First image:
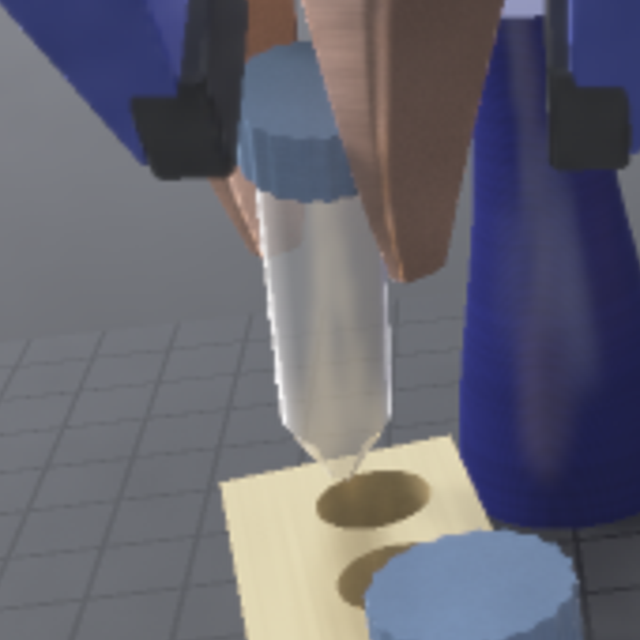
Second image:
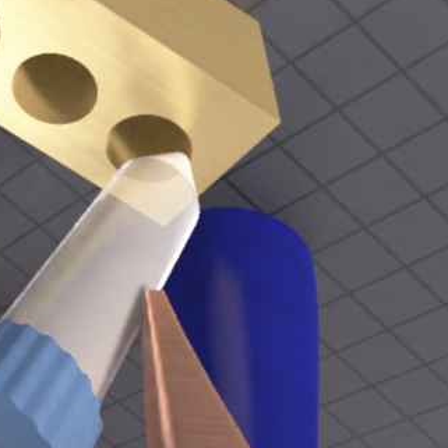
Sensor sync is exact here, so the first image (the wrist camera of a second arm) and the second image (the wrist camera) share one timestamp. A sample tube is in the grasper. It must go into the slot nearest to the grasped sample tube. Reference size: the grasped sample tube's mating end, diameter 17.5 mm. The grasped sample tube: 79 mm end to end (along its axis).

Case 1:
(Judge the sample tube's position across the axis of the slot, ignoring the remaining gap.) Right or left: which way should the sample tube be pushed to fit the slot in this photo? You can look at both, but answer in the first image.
It should be pushed to the right.
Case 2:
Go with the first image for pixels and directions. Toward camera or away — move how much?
5.0 mm toward the camera.
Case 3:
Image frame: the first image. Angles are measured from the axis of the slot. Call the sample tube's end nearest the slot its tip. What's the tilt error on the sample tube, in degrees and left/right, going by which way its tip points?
3.2° left
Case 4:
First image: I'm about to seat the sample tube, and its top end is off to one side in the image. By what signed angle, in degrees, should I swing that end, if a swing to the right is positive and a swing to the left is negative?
-3.2°
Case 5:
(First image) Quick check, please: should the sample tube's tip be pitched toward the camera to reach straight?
Yes
